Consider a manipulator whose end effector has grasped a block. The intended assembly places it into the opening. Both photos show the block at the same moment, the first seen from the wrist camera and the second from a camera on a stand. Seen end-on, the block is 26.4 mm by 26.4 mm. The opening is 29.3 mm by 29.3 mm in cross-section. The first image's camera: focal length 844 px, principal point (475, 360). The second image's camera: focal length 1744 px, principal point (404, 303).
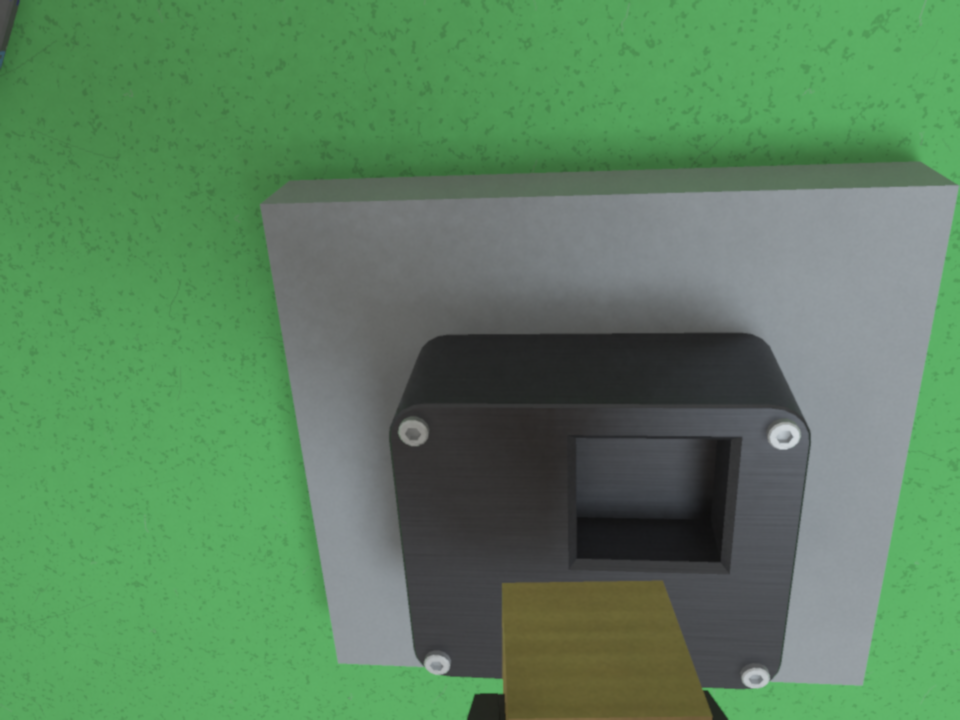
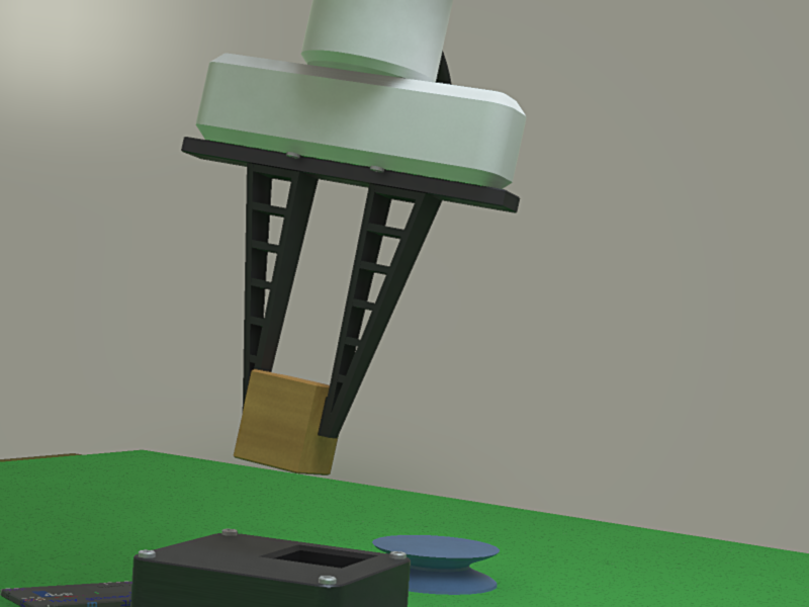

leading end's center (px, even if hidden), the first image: (580, 646)
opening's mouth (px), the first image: (650, 506)
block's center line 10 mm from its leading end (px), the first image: (587, 686)
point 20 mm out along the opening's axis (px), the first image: (659, 573)
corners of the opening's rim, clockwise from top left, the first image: (575, 442), (732, 444), (721, 567), (576, 564)
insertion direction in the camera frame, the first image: [0.11, -0.44, 0.89]
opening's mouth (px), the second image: (319, 556)
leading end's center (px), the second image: (281, 466)
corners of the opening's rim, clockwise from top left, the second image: (264, 556), (300, 545), (372, 555), (339, 567)
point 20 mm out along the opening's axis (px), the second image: (322, 500)
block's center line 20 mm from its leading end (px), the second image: (293, 412)
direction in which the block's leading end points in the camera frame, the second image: [-0.21, 0.98, -0.03]
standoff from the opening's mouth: 31.3 mm
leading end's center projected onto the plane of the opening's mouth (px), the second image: (276, 553)
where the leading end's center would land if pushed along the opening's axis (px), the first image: (579, 532)
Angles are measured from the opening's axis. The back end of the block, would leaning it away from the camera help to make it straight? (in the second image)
No
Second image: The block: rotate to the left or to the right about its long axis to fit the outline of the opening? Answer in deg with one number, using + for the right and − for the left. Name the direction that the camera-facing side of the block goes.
+2
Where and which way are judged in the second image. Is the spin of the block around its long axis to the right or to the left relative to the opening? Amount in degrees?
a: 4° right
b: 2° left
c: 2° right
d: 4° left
b
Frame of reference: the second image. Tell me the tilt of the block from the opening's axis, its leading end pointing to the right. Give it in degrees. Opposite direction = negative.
-9
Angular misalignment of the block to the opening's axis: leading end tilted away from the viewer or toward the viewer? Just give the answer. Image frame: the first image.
away
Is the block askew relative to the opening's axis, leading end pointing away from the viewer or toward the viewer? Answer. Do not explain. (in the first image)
away
